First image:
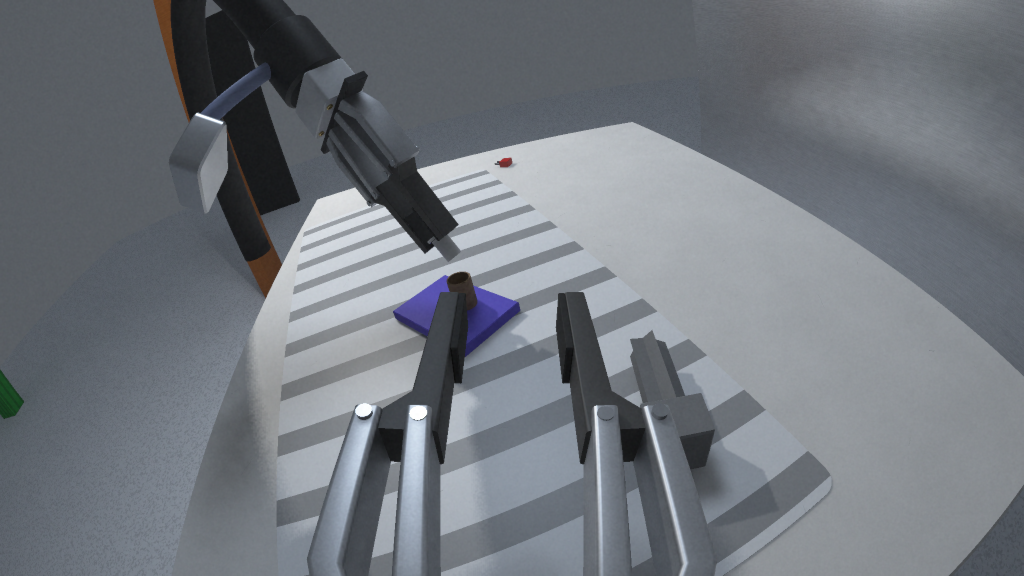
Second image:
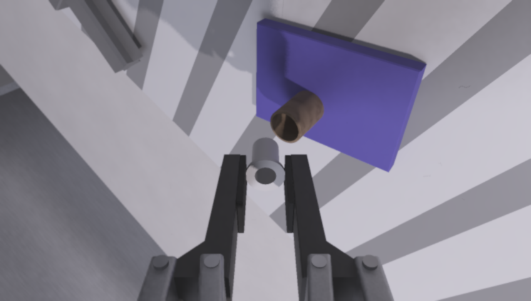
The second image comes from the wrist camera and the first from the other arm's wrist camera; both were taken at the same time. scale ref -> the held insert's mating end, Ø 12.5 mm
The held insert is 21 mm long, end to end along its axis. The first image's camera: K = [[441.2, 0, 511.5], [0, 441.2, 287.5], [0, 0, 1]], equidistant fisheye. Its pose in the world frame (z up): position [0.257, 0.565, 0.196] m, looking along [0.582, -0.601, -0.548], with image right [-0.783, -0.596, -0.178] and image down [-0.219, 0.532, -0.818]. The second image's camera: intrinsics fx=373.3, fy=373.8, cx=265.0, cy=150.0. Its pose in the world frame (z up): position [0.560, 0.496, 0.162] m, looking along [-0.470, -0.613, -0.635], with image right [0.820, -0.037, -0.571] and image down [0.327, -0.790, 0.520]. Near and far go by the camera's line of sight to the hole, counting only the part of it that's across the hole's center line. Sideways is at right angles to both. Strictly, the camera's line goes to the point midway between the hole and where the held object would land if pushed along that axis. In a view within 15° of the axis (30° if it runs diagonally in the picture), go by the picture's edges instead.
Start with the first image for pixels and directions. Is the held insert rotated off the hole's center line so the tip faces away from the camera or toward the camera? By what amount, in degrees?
Toward, 26.9 degrees
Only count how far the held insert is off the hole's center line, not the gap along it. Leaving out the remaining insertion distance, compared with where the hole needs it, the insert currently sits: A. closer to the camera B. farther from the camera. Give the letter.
B
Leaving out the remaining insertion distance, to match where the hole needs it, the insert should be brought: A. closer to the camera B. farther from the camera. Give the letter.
A
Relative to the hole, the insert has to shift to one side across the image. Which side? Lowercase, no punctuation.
left
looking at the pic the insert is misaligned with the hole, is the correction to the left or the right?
to the left
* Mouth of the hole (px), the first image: (458, 277)
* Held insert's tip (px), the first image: (454, 256)
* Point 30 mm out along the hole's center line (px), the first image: (448, 242)
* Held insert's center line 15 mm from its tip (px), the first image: (441, 240)
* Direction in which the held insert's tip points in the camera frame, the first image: [0.62, 0.77, 0.15]
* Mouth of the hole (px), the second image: (284, 127)
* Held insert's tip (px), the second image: (265, 148)
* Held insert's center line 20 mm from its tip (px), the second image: (265, 175)
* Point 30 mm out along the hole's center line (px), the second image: (248, 159)
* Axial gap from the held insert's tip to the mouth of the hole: 17 mm
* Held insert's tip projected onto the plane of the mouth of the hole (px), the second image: (284, 131)
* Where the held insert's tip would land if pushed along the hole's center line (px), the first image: (460, 276)
